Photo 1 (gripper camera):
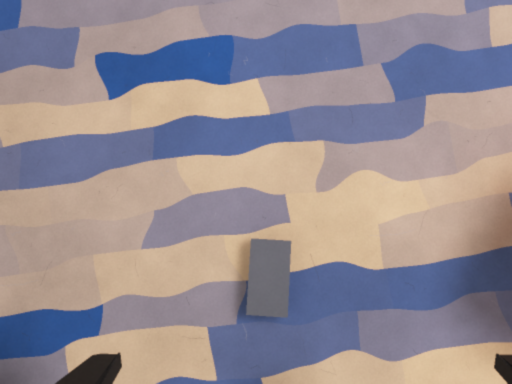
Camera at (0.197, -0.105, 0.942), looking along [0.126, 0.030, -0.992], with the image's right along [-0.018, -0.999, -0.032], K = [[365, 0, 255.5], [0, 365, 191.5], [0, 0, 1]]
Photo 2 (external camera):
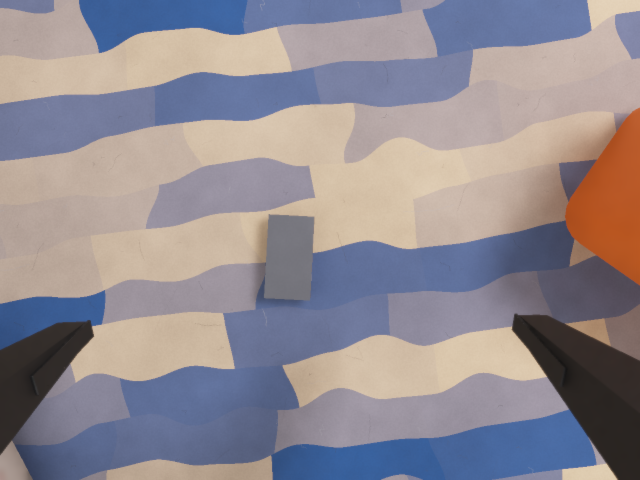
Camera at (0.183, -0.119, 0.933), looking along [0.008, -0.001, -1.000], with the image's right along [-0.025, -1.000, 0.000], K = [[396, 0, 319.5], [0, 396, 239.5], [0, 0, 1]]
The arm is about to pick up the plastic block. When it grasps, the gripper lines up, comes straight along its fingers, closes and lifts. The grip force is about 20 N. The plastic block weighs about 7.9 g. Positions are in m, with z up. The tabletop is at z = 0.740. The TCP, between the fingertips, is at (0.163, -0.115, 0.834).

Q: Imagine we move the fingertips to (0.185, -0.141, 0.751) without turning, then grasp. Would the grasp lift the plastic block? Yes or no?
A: No

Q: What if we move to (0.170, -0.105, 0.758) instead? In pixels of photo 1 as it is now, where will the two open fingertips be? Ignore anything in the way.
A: (164, 294) and (375, 293)

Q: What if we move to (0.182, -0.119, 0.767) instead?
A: (188, 271) and (411, 270)

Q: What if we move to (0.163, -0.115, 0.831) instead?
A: (126, 355) and (486, 356)

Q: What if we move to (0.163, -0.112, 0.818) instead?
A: (132, 343) and (454, 343)

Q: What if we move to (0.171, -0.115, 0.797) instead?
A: (160, 306) and (432, 305)
